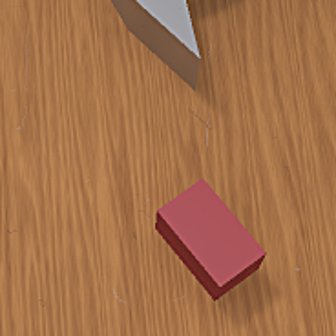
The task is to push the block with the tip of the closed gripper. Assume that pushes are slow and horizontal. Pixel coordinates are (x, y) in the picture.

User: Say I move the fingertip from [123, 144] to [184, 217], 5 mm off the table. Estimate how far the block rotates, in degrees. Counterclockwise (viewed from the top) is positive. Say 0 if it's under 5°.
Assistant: 0
